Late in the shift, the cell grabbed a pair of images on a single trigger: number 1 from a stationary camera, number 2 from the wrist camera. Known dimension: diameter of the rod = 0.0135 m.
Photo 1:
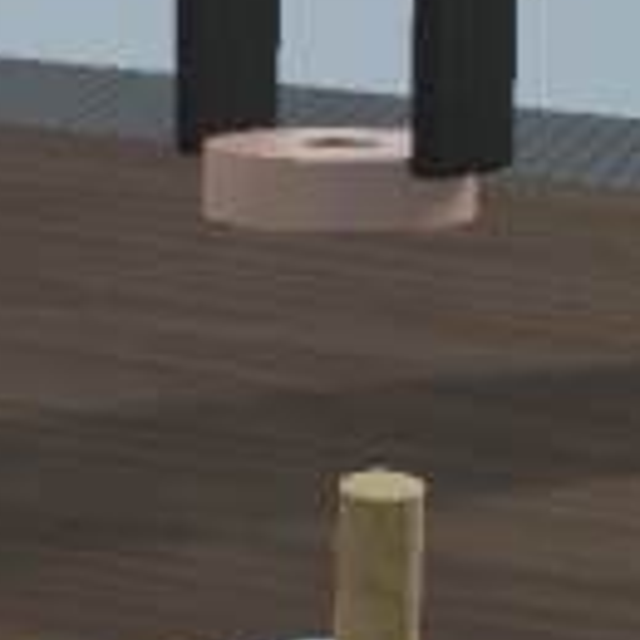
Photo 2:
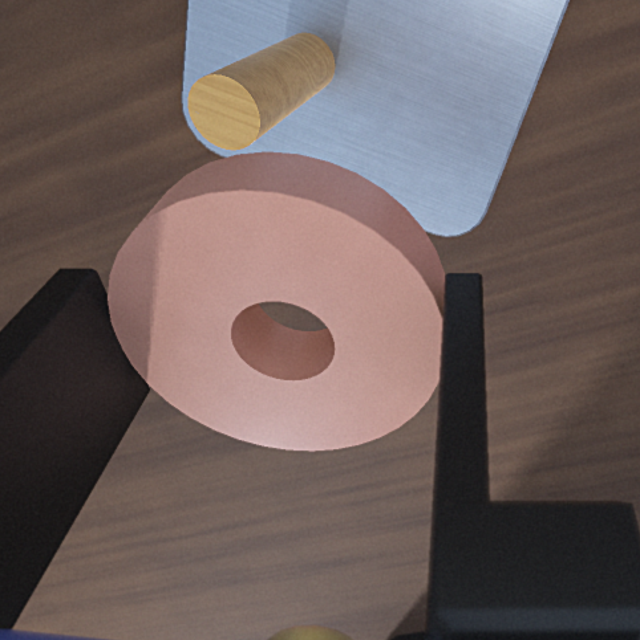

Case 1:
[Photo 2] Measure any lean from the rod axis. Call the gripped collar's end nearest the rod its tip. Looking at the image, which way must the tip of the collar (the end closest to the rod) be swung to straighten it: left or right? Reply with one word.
right

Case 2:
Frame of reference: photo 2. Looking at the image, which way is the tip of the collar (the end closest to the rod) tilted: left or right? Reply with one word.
left

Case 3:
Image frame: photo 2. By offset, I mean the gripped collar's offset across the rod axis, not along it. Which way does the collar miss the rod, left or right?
right

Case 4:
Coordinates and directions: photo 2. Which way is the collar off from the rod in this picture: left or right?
right

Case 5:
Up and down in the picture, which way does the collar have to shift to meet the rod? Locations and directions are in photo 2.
Up

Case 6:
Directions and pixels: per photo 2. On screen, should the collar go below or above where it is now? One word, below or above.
above

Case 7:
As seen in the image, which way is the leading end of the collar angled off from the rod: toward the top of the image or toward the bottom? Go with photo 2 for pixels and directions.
top

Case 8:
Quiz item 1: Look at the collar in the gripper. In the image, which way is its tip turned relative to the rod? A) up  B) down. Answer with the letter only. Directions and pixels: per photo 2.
A
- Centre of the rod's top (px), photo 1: (382, 485)
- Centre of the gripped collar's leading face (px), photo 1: (338, 214)
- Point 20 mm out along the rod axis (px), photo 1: (387, 365)
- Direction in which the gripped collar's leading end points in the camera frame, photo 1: [0.00, 0.98, 0.20]
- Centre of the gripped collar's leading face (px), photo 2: (301, 295)
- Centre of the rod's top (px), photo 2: (224, 113)
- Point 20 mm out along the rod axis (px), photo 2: (172, 145)
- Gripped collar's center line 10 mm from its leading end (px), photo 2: (286, 335)
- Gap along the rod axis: 37 mm
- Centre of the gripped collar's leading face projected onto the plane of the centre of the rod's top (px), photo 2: (358, 204)
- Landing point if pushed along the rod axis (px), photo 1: (331, 426)

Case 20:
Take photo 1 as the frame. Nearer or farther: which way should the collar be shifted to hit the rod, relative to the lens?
Nearer

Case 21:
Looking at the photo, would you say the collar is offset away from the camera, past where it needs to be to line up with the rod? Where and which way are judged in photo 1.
Yes

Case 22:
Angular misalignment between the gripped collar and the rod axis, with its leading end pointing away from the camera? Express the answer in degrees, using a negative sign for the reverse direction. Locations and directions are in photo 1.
-7
